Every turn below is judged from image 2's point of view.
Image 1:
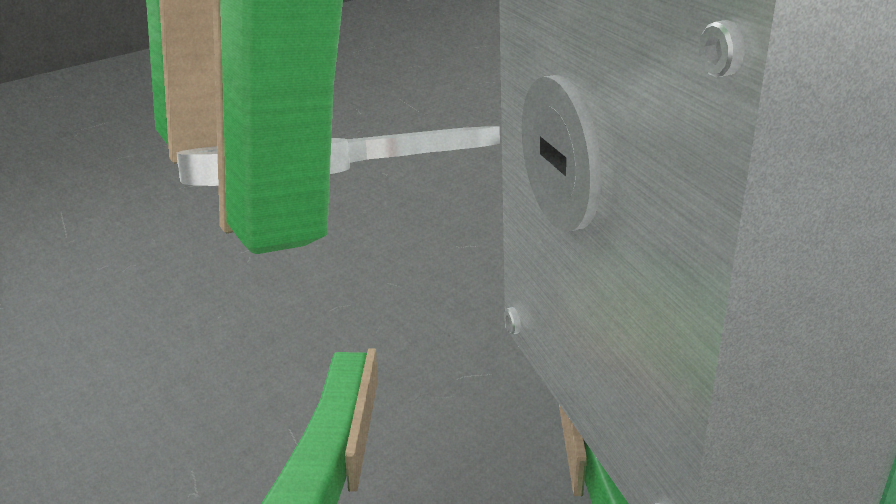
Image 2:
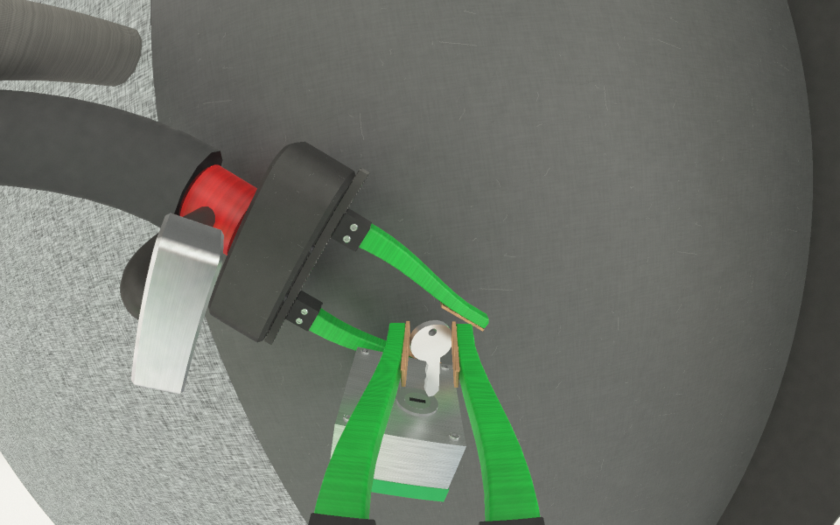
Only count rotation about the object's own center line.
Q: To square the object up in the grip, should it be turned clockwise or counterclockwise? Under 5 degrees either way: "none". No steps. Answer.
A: Clockwise
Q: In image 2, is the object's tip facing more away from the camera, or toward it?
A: Away
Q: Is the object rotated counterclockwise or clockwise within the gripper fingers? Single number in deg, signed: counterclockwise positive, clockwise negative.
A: 18.8
